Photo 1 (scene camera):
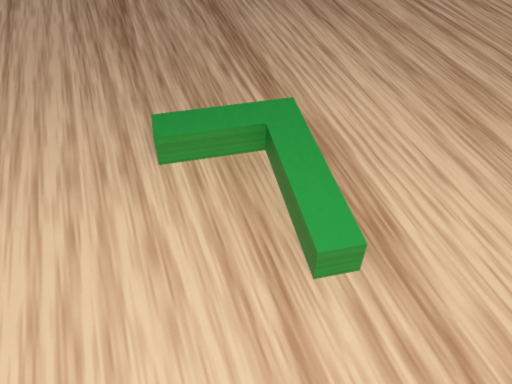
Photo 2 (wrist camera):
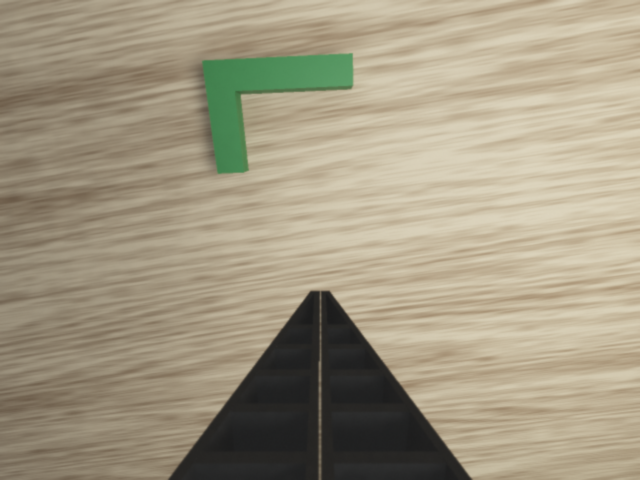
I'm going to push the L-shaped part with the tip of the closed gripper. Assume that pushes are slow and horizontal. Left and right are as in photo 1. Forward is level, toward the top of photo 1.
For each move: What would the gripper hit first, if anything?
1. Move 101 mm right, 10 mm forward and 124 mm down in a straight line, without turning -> Nothing
